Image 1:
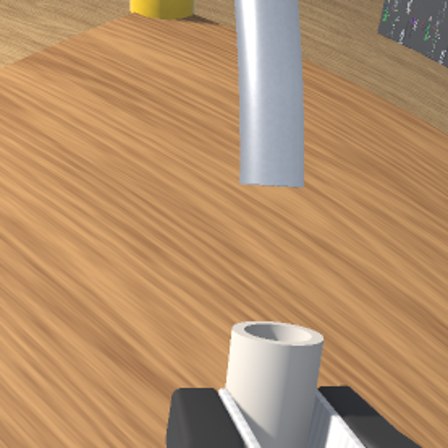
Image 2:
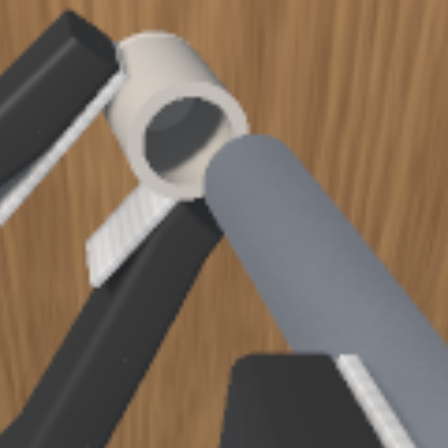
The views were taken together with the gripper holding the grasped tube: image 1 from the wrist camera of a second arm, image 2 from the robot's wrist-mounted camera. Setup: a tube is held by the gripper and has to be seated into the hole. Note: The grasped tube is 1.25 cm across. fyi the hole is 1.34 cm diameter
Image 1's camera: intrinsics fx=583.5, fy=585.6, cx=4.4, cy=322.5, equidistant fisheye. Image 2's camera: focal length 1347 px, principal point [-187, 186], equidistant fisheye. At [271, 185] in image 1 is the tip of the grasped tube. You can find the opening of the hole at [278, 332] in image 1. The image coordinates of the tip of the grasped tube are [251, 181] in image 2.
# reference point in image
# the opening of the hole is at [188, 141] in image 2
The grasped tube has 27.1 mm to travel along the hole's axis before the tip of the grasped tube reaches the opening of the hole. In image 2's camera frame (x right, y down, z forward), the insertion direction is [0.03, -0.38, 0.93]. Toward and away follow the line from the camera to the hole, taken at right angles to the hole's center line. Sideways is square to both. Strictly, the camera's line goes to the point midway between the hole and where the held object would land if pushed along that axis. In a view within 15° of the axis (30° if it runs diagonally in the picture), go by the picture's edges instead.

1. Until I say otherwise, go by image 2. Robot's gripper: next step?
Move the tube 1 mm to the left and 5 mm toward the bottom of the picture. Then slide it straight in.

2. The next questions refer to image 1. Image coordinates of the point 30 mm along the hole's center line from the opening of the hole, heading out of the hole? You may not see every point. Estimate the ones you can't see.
[289, 170]

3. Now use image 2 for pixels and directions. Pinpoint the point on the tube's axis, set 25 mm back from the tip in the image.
[310, 265]

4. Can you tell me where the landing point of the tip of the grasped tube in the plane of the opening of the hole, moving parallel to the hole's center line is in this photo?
[200, 109]

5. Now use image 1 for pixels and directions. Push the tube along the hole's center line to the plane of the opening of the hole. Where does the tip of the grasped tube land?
[261, 326]

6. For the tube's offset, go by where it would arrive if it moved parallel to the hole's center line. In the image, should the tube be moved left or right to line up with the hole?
Right

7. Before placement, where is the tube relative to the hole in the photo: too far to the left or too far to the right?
It's too far to the left.
